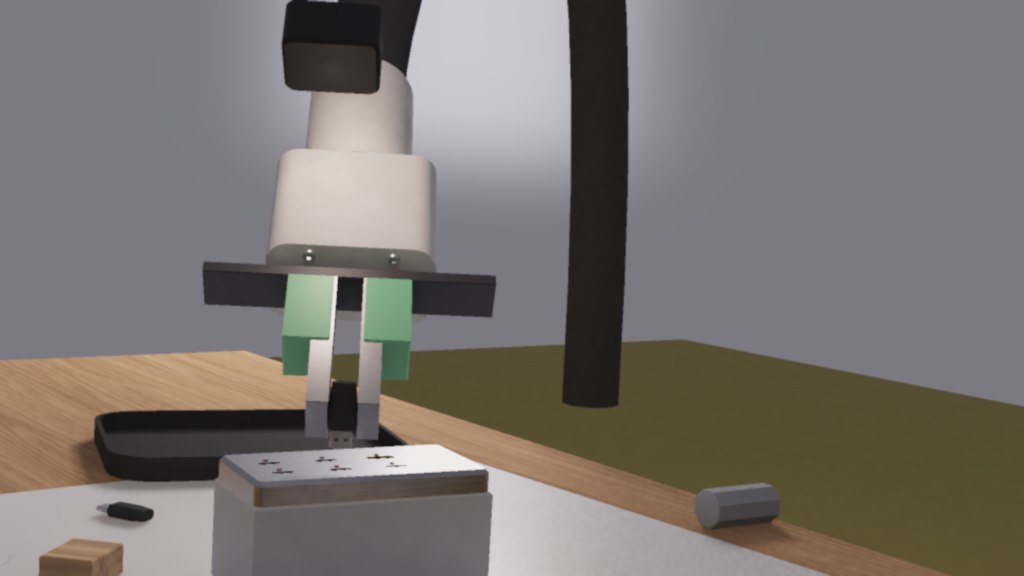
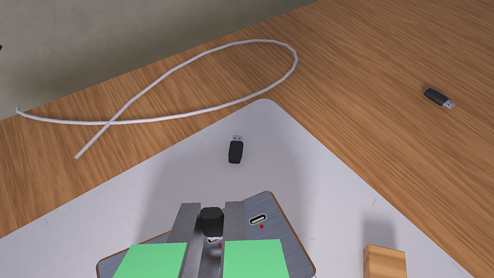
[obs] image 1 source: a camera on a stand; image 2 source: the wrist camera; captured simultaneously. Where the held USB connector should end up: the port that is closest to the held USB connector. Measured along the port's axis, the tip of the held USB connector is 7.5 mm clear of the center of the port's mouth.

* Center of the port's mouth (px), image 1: (340, 469)
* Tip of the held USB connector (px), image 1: (340, 447)
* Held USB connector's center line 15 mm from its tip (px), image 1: (342, 408)
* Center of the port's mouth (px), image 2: (216, 237)
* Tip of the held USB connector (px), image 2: (216, 237)
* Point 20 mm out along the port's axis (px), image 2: (213, 220)
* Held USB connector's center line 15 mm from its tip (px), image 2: (213, 223)
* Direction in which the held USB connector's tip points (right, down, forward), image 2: [0.02, 0.64, 0.77]
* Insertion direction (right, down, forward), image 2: [0.01, 0.62, 0.78]
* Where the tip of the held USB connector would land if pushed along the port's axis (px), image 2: (217, 242)
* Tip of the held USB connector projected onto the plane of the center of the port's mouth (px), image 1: (339, 467)

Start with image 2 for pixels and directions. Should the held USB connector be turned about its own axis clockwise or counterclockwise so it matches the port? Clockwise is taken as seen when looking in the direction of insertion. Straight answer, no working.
Counterclockwise

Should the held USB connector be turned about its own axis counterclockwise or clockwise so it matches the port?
Counterclockwise

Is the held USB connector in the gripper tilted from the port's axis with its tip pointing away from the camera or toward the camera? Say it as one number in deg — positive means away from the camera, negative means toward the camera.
-2

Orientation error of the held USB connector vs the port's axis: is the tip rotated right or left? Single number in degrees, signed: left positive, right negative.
0

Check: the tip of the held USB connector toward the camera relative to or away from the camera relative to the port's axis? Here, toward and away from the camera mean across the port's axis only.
Toward

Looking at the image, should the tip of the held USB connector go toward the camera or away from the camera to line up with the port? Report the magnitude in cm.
Away, 0.26 cm
